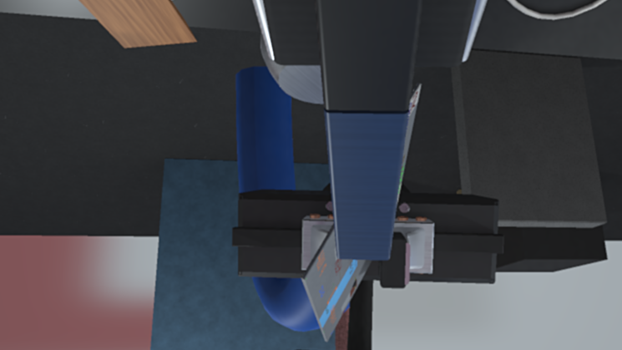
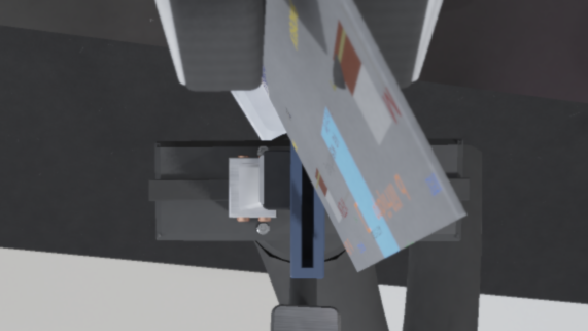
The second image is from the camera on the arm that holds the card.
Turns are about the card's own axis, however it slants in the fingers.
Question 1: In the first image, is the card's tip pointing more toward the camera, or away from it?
Toward
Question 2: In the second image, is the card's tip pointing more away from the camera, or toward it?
Away
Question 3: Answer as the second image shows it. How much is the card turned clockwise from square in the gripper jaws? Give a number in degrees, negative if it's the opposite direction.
-27
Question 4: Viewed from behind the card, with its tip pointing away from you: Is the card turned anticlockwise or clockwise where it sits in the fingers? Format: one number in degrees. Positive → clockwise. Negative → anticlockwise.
-27
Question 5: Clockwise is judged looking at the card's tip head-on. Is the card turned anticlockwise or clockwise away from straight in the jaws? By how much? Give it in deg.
Clockwise, 27 degrees
